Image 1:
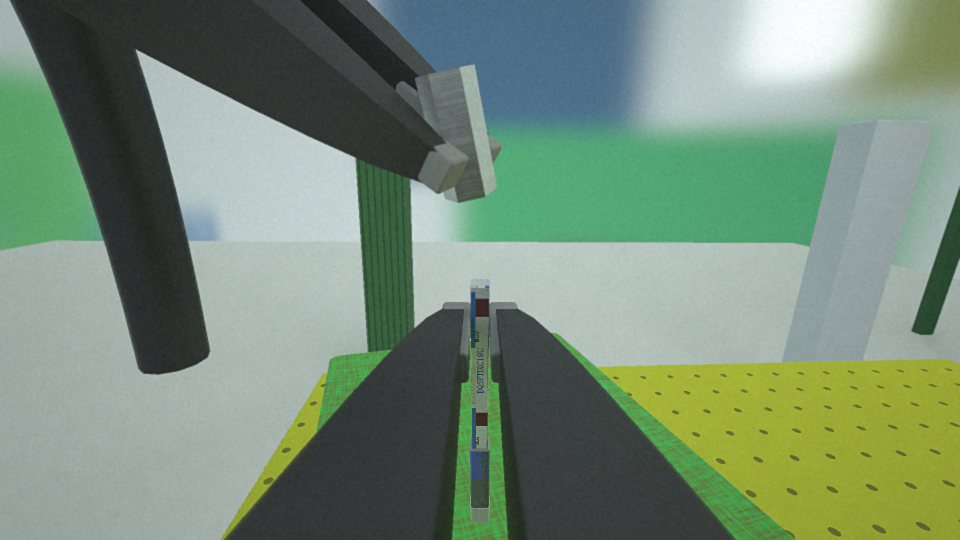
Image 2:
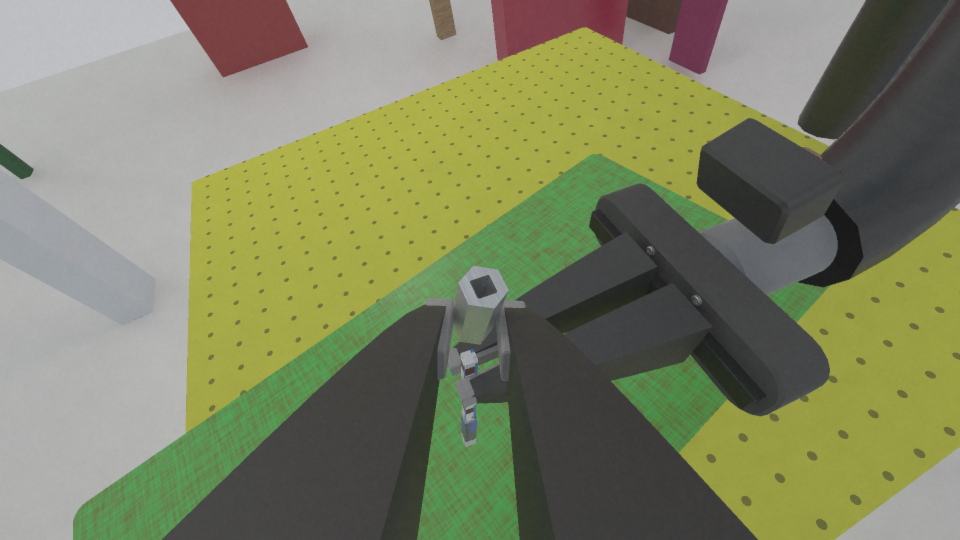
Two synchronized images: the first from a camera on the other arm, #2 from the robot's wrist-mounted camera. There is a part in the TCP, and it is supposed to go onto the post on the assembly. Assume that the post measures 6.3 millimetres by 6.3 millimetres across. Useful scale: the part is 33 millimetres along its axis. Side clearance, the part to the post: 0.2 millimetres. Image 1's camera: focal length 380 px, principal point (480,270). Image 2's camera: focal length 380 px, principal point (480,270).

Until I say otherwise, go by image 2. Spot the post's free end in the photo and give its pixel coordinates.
(469,357)

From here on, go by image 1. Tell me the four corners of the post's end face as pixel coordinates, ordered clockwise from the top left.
(470,279), (489,279), (489,287), (470,287)

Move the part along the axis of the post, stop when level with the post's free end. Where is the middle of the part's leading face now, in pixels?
(471,283)

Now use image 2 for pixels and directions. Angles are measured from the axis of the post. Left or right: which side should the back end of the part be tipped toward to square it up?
Left

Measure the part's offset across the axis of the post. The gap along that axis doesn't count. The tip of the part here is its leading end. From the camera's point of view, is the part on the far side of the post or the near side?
The near side

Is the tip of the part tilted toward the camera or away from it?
away

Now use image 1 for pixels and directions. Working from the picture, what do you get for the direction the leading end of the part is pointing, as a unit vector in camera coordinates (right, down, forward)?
[0.20, 0.87, 0.45]

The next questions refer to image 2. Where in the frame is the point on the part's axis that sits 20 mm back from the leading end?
(478,304)

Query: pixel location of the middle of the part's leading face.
(471,326)

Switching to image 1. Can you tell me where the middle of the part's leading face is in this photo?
(471,194)

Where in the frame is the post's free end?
(479,283)

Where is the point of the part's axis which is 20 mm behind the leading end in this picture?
(455,123)

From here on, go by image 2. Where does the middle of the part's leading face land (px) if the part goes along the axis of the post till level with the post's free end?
(471,362)

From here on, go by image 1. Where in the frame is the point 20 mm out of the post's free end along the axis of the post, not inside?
(479,225)

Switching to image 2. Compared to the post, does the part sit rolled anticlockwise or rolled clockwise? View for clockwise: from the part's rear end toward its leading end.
Anticlockwise

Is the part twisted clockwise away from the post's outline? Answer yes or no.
No

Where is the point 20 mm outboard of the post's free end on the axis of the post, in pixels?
(469,334)

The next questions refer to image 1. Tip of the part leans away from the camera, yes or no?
Yes

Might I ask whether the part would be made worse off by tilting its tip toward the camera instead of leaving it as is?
No
